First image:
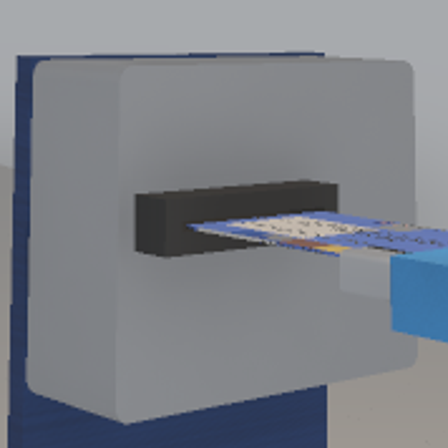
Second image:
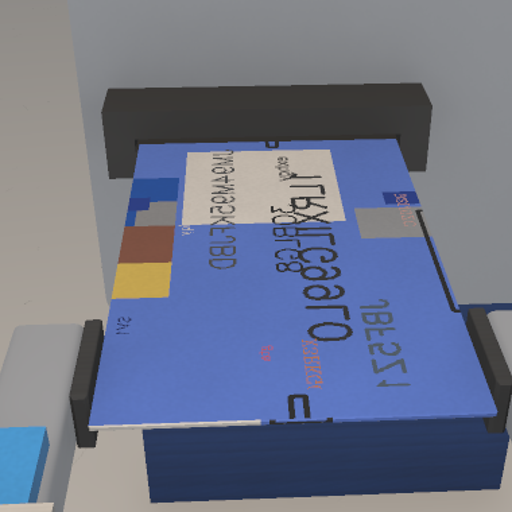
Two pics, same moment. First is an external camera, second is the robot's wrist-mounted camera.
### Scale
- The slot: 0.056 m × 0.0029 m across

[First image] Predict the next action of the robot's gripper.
It's lined up and straight, so push it straight in.
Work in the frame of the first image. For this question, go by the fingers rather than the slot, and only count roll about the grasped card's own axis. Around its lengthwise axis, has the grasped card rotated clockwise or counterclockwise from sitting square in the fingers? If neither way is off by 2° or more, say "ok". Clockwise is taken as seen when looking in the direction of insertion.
ok
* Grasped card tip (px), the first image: [256, 219]
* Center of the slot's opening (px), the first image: [256, 219]
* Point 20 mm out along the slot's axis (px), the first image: [308, 228]
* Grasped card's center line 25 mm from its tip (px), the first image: [321, 230]
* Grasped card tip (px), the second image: [268, 143]
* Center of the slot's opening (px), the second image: [268, 142]
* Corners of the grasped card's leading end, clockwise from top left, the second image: [146, 143], [389, 138], [389, 142], [146, 147]
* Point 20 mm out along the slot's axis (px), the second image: [272, 187]
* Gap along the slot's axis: 0.1 mm
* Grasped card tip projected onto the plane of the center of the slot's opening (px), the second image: [268, 142]
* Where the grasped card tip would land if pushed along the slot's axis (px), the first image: [256, 219]
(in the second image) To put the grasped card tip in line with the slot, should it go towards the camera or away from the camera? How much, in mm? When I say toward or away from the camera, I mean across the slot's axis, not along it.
0.0 mm
